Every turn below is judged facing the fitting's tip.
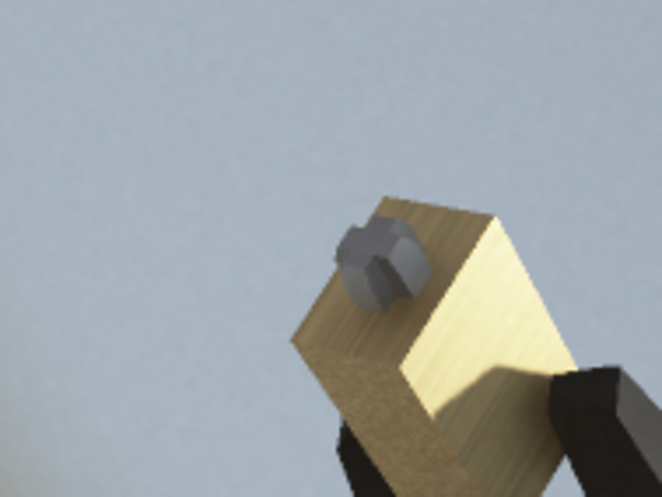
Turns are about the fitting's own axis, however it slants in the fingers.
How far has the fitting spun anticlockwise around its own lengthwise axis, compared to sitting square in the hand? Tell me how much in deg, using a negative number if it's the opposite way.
-24
